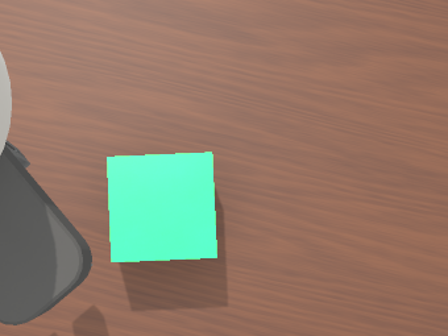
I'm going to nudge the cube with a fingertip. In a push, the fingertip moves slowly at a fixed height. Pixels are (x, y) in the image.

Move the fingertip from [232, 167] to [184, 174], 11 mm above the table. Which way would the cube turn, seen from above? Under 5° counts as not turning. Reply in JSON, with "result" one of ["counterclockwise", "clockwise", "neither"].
{"result": "counterclockwise"}
